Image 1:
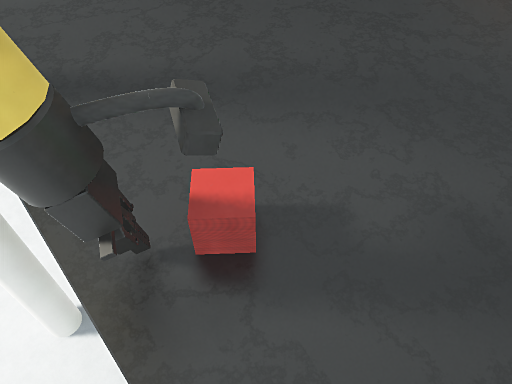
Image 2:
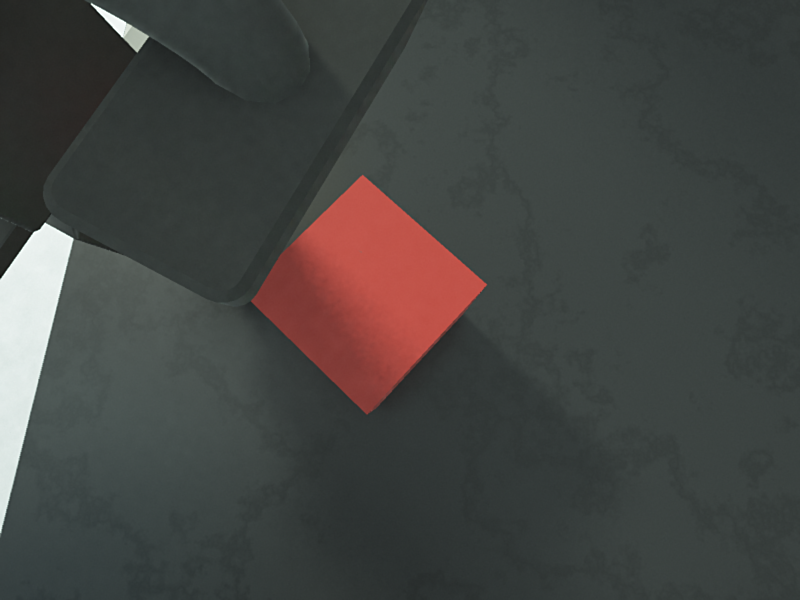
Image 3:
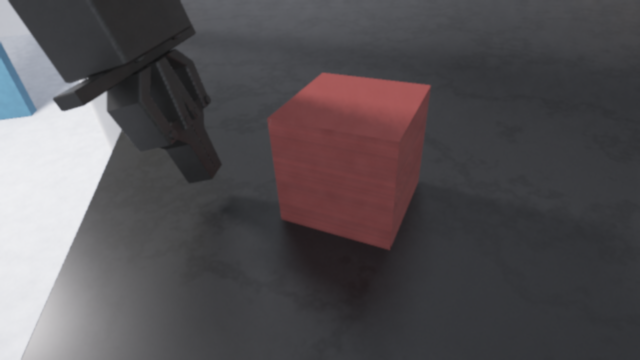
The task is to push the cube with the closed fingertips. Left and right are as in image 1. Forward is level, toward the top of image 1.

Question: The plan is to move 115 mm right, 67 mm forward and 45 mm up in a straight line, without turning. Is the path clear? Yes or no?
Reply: No
